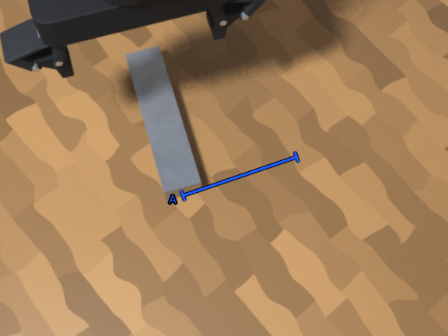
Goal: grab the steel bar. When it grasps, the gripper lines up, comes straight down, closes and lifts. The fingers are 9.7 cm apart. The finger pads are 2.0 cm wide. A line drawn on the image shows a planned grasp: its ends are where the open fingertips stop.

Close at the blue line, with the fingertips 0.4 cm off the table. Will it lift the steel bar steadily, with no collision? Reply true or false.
false
